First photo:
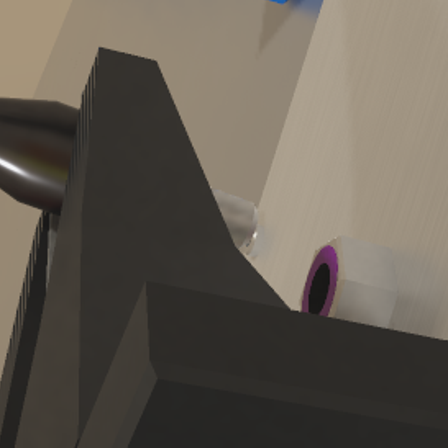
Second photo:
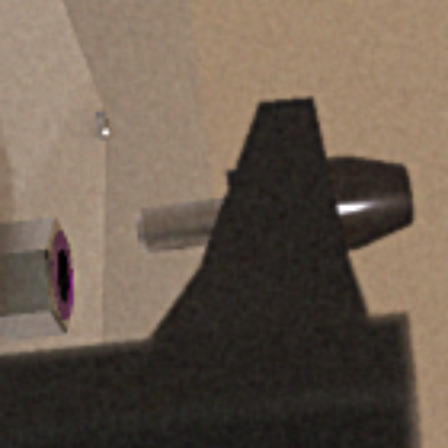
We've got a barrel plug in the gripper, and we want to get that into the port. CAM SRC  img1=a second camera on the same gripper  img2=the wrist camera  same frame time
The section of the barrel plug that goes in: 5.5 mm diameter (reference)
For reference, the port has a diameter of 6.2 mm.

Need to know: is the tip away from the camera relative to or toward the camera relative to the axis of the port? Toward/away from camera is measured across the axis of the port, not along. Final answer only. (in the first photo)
Away
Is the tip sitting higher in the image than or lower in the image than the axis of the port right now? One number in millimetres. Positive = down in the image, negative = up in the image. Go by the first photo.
-4.9
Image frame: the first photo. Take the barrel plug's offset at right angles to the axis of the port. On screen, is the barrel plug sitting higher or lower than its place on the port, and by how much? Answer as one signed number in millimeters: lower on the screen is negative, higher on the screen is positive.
+4.9 mm
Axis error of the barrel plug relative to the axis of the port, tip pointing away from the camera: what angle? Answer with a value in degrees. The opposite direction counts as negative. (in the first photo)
-3.1
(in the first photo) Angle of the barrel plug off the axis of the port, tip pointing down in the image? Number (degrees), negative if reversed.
5.3
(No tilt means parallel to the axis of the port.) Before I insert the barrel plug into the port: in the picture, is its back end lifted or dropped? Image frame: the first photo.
Lifted
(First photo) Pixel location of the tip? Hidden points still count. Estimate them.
x=252, y=228
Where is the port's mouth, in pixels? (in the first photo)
x=319, y=290
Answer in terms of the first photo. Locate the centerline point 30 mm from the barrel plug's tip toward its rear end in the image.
x=1, y=138
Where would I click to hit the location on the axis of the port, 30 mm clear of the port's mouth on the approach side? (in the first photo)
x=56, y=225
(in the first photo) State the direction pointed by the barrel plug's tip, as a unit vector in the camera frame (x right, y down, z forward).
[0.92, 0.36, 0.16]
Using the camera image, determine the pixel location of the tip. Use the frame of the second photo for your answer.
x=138, y=231
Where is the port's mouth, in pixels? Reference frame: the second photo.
x=63, y=275
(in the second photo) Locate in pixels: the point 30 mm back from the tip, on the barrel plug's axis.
x=385, y=197
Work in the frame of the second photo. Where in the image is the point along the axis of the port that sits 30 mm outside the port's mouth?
x=328, y=245
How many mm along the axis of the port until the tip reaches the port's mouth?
7.7 mm
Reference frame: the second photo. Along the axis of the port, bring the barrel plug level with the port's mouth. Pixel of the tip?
x=72, y=239
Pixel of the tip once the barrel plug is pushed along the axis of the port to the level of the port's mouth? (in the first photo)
x=314, y=244
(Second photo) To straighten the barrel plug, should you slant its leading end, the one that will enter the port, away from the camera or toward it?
away
